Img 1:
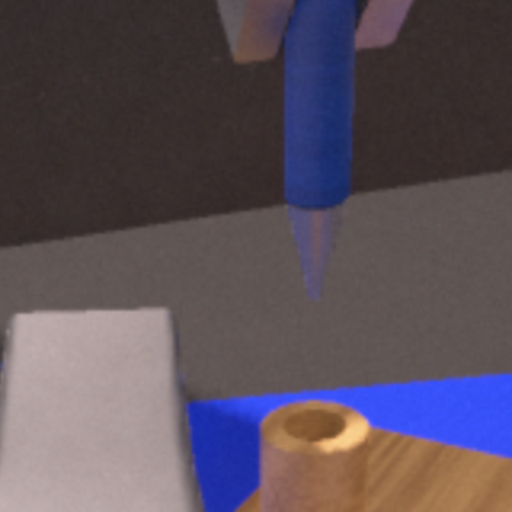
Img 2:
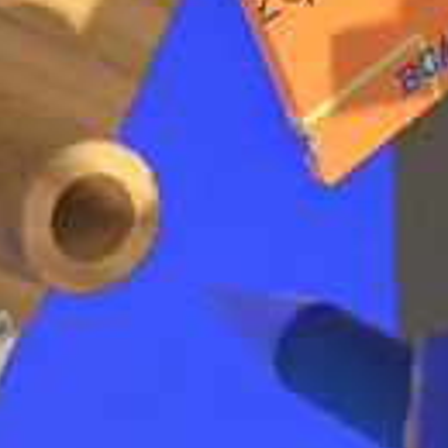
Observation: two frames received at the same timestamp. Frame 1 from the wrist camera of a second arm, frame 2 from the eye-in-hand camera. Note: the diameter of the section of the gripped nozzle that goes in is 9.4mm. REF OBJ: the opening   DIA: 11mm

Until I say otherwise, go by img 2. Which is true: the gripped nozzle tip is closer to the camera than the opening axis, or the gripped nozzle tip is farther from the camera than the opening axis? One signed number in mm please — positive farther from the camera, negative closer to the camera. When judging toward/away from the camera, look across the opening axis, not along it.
0
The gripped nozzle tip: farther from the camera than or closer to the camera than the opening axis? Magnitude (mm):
0 mm
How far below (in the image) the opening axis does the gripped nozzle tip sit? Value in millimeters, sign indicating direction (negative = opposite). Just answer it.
0
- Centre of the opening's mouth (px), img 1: [314, 425]
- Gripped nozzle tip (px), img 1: [315, 297]
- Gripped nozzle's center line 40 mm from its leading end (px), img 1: [319, 40]
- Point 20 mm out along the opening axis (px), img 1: [316, 318]
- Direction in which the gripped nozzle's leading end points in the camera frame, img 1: [0.08, 0.84, 0.54]
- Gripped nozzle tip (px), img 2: [212, 290]
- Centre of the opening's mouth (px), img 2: [93, 218]
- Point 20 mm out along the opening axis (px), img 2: [192, 276]
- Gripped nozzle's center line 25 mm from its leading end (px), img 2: [365, 377]
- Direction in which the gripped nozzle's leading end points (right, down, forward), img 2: [-0.72, -0.40, 0.57]
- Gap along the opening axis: 24 mm
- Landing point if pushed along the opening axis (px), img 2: [93, 220]
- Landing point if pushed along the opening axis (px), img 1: [312, 425]
